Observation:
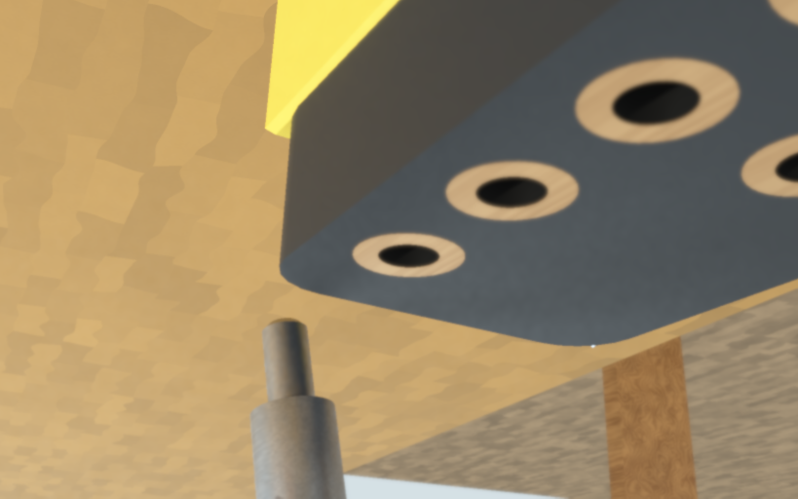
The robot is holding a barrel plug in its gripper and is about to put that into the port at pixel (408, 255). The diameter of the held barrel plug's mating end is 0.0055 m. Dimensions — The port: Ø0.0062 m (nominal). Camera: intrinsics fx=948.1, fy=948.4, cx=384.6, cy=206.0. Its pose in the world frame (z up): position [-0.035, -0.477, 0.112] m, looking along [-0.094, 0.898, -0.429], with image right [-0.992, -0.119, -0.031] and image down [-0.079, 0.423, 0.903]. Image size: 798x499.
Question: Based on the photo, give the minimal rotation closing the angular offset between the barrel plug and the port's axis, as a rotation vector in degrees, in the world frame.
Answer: [-7, 9, 0]
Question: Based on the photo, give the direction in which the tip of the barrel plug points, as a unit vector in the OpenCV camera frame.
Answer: [-0.15, -0.85, 0.51]
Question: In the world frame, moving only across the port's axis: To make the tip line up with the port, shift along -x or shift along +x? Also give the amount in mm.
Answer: -x, 12.0 mm
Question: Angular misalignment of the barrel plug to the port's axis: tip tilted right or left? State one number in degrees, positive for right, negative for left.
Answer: -10
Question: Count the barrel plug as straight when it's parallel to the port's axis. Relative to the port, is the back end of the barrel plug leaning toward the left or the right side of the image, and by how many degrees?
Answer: Toward the right side, 10 degrees
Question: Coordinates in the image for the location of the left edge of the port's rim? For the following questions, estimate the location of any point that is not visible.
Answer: (377, 254)
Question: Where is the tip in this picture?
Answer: (284, 324)
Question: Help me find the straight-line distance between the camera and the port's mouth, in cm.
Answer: 9.6 cm
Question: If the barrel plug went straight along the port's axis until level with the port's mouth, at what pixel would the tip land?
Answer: (284, 320)
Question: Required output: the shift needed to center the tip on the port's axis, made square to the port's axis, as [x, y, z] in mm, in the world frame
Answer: [-12.0, -23.2, 0.0]
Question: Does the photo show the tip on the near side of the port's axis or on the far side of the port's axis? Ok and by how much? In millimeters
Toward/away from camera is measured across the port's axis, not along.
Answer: Far side, 22.4 mm
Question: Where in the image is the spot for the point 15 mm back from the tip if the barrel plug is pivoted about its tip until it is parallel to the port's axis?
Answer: (273, 450)
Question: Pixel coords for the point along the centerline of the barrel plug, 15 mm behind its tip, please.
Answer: (296, 445)
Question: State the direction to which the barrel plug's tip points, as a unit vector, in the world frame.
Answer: [0.16, 0.12, -0.98]
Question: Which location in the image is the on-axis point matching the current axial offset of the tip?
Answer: (408, 260)
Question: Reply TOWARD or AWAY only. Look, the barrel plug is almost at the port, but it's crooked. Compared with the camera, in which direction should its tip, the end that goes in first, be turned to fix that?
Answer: TOWARD
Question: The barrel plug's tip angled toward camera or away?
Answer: away
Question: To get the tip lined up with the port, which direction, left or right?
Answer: Right
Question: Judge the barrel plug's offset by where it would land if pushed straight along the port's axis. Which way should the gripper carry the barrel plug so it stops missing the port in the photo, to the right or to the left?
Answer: It should carry it to the right.
